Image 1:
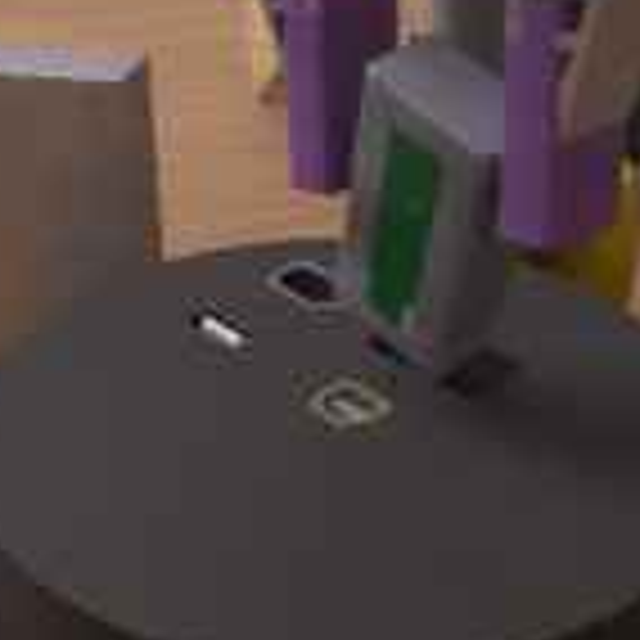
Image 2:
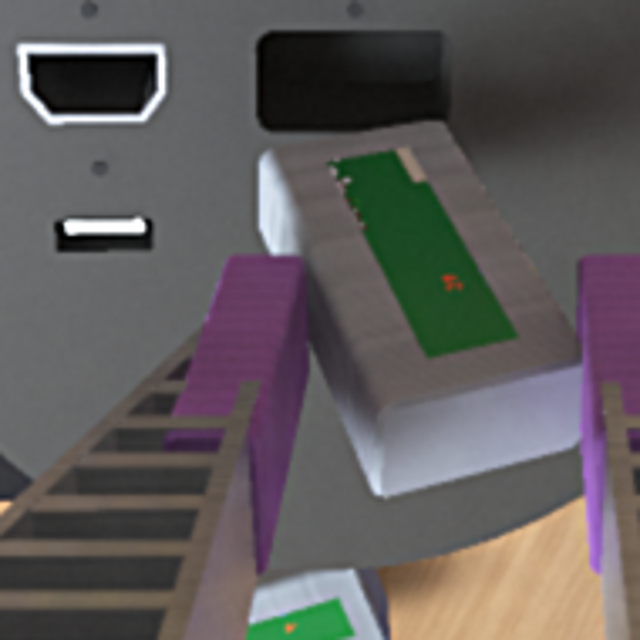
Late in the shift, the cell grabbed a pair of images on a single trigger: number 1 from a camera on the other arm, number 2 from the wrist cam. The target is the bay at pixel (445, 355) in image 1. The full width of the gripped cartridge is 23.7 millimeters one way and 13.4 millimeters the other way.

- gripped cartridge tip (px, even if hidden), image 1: (411, 320)
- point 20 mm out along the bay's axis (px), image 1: (452, 244)
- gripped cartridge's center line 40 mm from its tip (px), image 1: (455, 117)
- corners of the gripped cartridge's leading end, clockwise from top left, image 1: (335, 295), (390, 262), (489, 345), (433, 382)
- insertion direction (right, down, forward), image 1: [0.01, 0.82, 0.57]
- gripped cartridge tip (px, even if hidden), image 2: (352, 174)
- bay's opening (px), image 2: (354, 82)
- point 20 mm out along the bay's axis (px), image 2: (358, 157)
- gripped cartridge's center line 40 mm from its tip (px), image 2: (471, 401)
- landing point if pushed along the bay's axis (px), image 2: (350, 138)
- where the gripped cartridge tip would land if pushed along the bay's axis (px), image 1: (408, 371)
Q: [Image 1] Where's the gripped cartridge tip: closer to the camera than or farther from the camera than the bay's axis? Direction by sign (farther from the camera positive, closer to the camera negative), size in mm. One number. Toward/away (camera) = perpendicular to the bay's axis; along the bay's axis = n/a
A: -6
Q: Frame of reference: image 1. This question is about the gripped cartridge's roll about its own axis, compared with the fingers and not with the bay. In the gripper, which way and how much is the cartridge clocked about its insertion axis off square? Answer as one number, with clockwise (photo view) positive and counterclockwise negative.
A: 5.6°
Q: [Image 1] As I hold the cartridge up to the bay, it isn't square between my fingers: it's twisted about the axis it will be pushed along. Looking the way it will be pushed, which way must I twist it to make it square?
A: Counterclockwise
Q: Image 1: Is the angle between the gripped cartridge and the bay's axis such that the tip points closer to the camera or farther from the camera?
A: farther
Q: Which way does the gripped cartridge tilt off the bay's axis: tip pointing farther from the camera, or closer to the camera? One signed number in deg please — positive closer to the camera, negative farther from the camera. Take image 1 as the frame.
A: -17.8
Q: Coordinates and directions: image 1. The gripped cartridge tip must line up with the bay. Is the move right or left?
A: right
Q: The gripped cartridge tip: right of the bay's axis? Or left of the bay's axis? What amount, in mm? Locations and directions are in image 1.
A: left, 6 mm
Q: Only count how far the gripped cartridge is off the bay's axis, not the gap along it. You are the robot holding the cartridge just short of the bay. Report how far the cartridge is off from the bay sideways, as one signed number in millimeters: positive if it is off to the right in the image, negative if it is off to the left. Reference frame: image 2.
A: -1 mm
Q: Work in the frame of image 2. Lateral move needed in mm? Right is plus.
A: 1 mm
